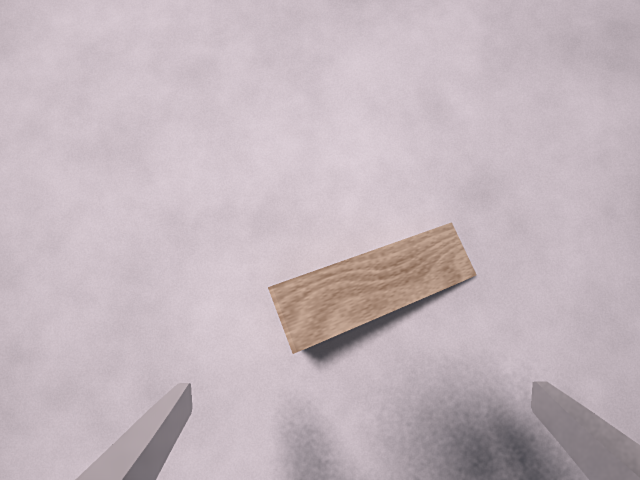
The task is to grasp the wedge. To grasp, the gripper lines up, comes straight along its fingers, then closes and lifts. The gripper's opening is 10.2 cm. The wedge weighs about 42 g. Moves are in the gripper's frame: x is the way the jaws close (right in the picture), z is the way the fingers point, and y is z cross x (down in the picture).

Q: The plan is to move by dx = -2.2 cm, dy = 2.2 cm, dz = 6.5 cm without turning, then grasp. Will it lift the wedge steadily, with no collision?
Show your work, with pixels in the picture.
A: Open fingertips: (192, 366) and (411, 364)
Their height above the table: 2.8 cm
Way in: clear.
Between the pads: nothing. They close 0.2 cm to the side of it.
Answer: No

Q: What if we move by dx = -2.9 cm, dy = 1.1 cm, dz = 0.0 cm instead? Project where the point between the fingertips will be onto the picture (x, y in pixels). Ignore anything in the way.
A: (265, 428)

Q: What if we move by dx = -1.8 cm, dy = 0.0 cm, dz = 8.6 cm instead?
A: (311, 305)

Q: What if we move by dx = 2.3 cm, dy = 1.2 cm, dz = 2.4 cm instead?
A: (419, 388)

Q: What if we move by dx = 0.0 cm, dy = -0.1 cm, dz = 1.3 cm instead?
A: (357, 371)
